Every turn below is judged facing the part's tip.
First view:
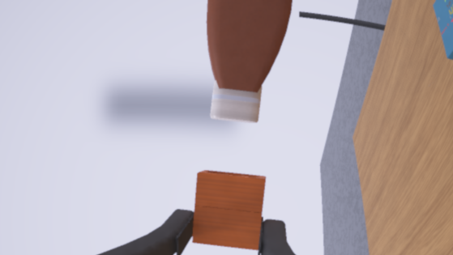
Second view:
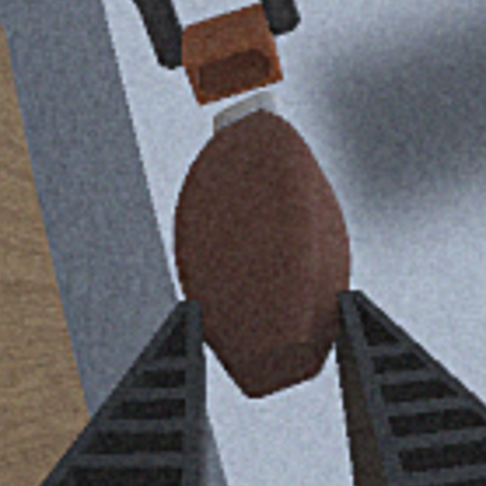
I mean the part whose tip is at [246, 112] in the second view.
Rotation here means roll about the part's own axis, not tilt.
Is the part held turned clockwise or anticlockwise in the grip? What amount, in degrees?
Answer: 25° clockwise

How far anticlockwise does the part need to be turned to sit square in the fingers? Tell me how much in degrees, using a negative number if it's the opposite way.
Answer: 25
